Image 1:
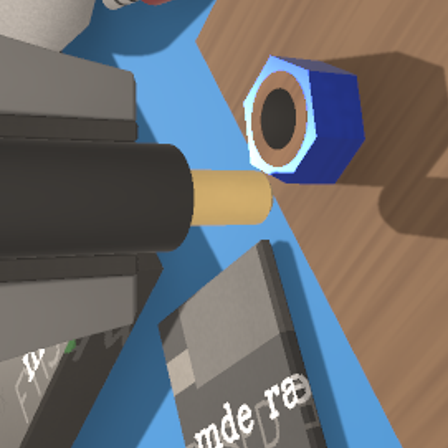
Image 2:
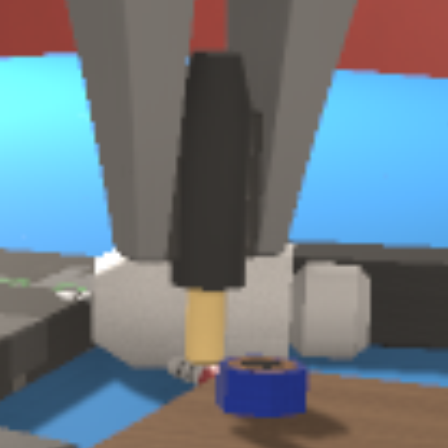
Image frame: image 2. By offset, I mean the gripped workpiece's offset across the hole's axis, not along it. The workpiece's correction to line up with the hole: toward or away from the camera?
Away
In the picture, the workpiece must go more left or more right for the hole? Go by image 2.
More right
